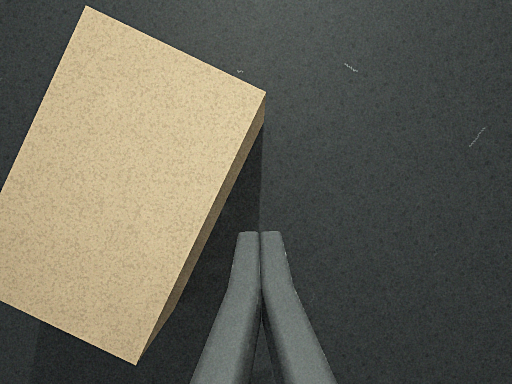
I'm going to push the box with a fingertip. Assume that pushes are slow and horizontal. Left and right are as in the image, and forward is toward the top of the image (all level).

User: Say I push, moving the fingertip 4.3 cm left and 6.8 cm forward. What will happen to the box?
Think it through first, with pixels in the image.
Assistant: The push goes from (260, 250) to (162, 94).
In the image, it goes mostly up.
The center of mass is at (138, 187). Projected to the push's height, it's at (126, 187).
The push's line passes right of the center of mass.
Pushing up, right of the center of mass, turns it counterclockwise.
Answer: It slides, and turns counterclockwise by about 35° (seen from above).

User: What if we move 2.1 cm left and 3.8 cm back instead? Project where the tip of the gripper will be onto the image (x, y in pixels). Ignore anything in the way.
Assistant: (213, 336)

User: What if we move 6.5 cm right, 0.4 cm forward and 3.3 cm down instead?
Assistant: (376, 230)

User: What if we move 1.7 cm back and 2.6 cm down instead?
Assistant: (259, 270)
